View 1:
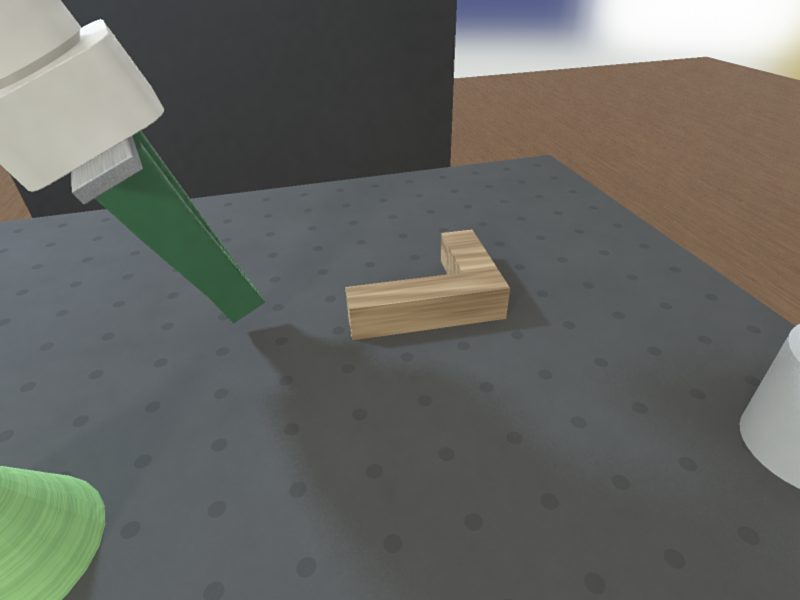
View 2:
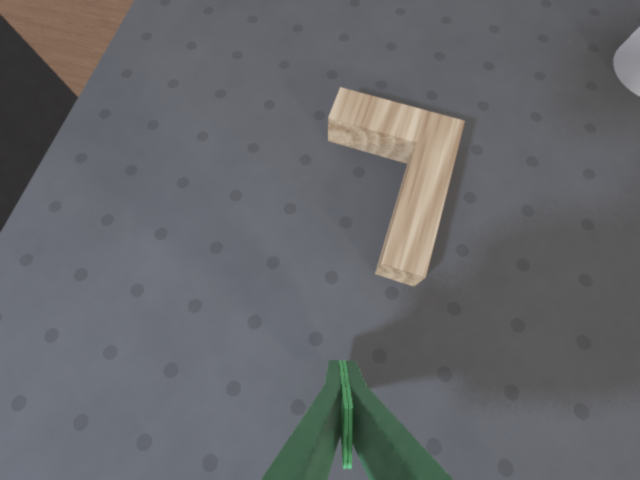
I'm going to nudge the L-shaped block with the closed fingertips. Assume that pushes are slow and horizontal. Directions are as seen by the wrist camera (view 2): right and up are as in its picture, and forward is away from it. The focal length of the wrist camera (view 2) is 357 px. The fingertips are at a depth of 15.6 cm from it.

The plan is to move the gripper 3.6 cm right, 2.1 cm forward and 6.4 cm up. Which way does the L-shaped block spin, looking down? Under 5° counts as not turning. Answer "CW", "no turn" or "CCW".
CCW

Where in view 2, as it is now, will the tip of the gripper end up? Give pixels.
(412, 236)

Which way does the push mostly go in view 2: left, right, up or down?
up

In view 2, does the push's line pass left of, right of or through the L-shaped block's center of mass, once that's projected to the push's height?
Right of it

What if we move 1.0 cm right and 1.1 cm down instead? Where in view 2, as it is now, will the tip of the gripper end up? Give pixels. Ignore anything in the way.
(364, 409)
